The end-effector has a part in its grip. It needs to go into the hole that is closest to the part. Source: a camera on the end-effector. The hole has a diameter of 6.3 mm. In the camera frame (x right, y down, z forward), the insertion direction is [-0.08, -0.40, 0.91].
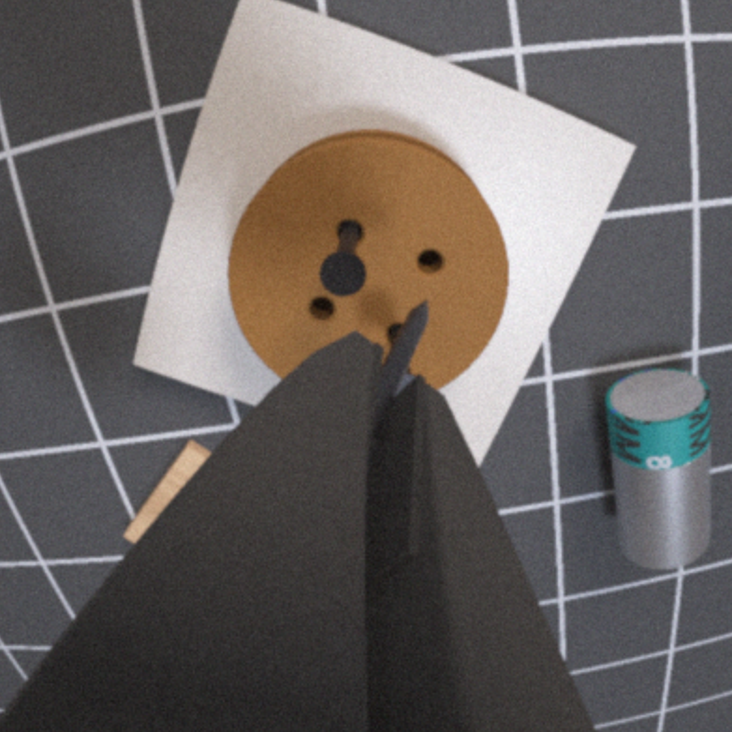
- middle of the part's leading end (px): (426, 300)
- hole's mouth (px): (429, 263)
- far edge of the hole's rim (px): (432, 274)
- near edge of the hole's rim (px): (427, 250)
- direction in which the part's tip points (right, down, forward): [0.22, -0.55, 0.81]
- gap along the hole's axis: 32 mm
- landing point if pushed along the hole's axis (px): (418, 254)
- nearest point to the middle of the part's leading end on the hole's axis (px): (440, 311)

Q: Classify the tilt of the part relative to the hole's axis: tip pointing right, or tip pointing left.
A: right

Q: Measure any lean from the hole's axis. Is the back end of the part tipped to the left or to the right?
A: left

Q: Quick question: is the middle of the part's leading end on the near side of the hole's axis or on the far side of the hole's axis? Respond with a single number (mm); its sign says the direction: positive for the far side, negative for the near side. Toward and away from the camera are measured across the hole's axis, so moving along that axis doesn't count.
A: -3

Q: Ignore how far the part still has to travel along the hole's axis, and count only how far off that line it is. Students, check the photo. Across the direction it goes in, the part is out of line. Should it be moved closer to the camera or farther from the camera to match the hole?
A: Farther

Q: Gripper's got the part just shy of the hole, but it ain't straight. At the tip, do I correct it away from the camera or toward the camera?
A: Away

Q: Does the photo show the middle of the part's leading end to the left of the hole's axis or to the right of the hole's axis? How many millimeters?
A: left, 2 mm

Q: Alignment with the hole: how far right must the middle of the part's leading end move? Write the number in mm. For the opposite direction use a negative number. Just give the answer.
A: 2
